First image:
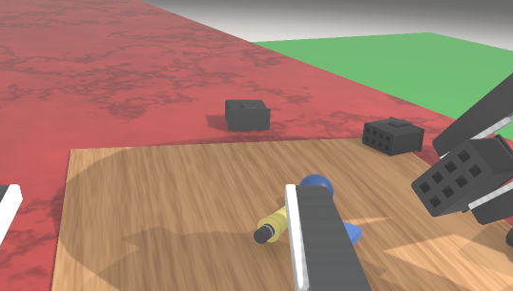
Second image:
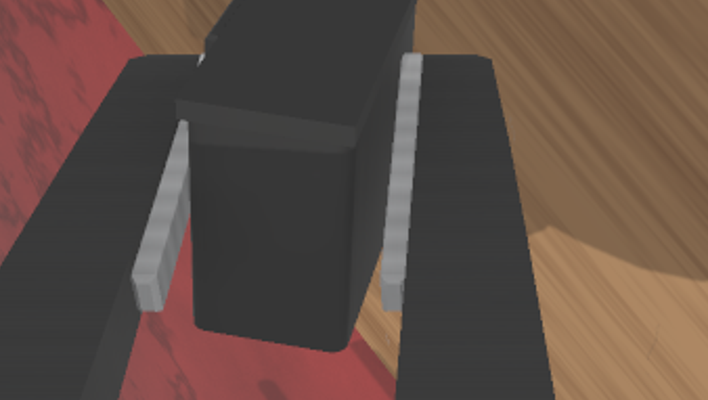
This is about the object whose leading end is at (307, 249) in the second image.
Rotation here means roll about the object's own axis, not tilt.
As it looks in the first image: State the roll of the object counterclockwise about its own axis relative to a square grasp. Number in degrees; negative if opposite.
9
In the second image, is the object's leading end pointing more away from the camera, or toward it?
Away
